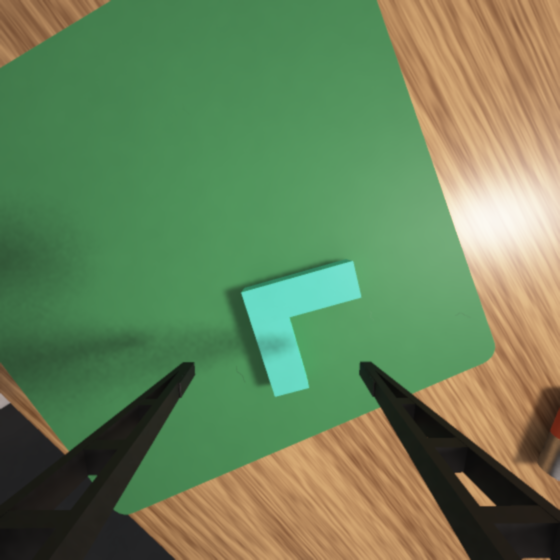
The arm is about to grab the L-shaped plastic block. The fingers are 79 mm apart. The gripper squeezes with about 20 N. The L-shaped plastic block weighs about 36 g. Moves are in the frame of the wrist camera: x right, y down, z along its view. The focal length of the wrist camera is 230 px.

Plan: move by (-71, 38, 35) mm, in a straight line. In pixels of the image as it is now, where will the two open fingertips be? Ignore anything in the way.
(102, 406) and (227, 406)

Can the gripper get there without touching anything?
Yes
